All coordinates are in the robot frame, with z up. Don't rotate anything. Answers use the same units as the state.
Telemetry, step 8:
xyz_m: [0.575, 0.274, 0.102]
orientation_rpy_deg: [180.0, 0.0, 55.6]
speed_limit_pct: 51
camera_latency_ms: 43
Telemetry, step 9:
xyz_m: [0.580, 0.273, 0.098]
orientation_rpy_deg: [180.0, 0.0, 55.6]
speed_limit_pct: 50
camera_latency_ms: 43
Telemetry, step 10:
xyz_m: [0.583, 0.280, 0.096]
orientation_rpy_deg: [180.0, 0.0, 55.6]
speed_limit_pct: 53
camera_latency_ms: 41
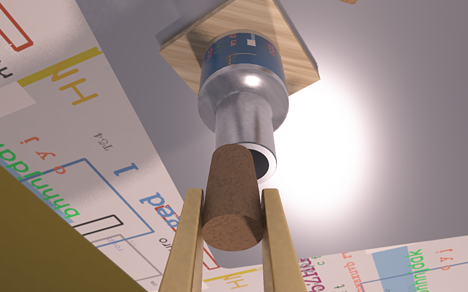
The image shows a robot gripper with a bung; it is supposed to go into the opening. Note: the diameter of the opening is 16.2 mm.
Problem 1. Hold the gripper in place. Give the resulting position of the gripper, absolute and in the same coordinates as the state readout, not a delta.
[0.583, 0.280, 0.096]
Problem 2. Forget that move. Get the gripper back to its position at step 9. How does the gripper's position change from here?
[-0.003, -0.007, 0.002]
